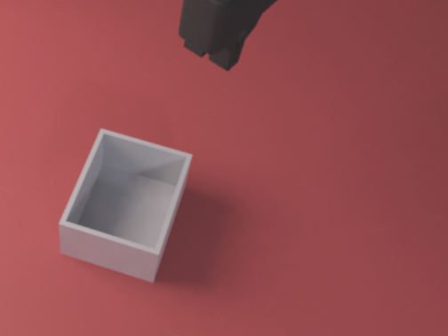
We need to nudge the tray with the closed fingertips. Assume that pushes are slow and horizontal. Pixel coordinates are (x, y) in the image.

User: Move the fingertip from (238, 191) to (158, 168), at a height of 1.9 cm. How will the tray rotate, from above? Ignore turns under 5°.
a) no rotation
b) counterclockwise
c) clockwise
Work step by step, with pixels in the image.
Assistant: In the image, it goes mostly left.
The center of mass is at (126, 207).
The push's line passes above the center of mass.
Pushing left, above the center of mass, turns it counterclockwise.
Answer: b
